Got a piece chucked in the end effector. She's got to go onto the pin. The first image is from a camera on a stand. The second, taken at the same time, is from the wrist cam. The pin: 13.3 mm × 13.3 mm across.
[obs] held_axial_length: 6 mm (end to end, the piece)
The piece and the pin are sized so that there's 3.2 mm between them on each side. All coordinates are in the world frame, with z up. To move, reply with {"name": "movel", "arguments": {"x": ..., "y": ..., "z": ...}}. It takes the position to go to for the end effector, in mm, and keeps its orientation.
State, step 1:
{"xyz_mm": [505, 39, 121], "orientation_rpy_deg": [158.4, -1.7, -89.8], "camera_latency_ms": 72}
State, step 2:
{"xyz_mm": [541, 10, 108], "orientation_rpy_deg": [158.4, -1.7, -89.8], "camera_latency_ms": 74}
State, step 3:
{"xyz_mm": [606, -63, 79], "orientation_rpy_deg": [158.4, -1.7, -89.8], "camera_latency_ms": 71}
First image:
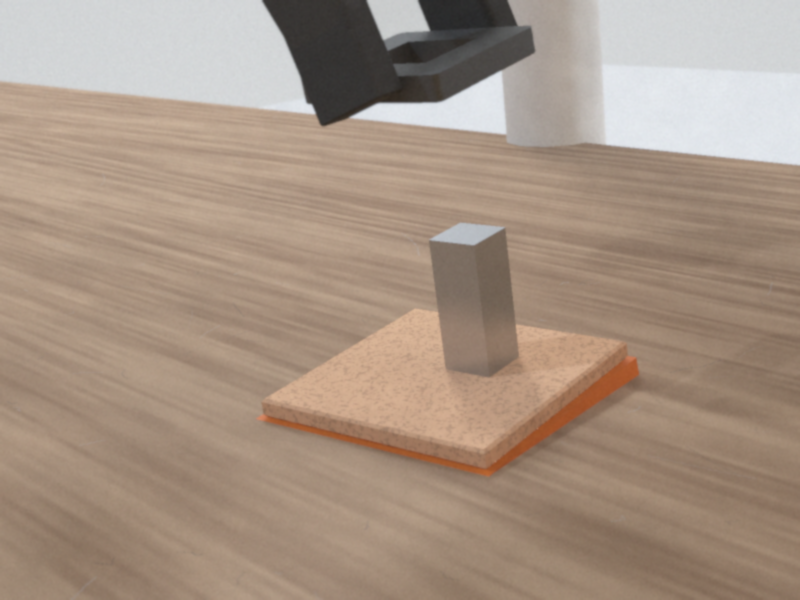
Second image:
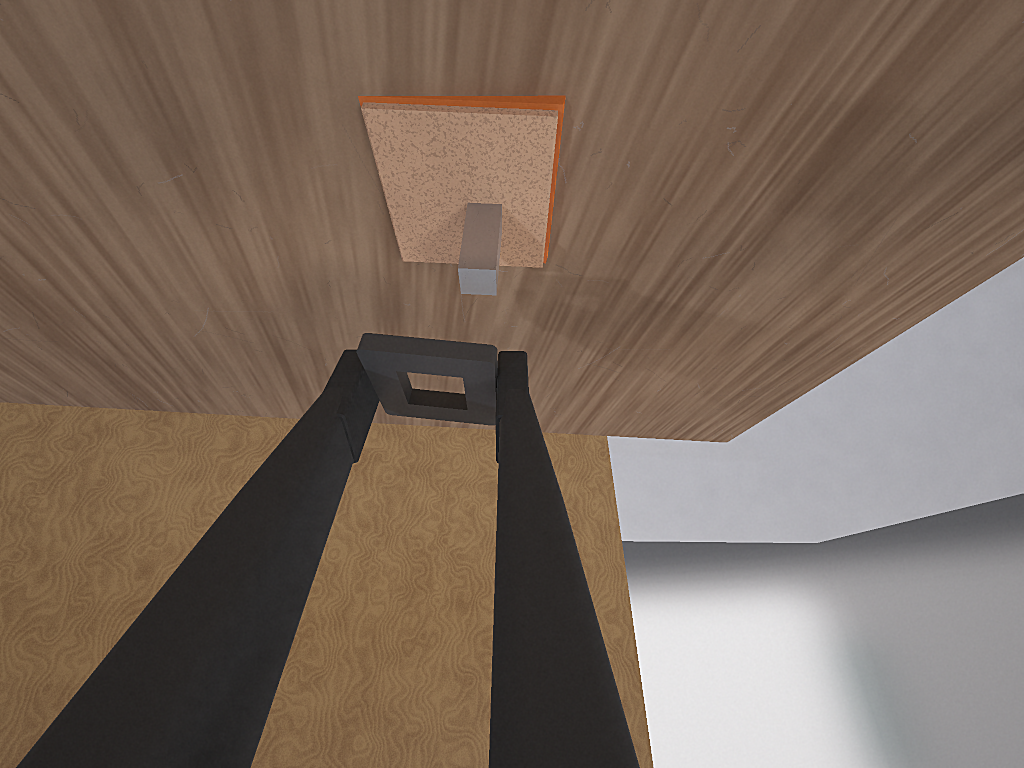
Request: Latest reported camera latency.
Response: 71 ms
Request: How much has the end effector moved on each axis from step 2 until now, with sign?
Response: [65, -73, -29]
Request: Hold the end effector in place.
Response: {"name": "movel", "arguments": {"x": 606, "y": -63, "z": 79}}
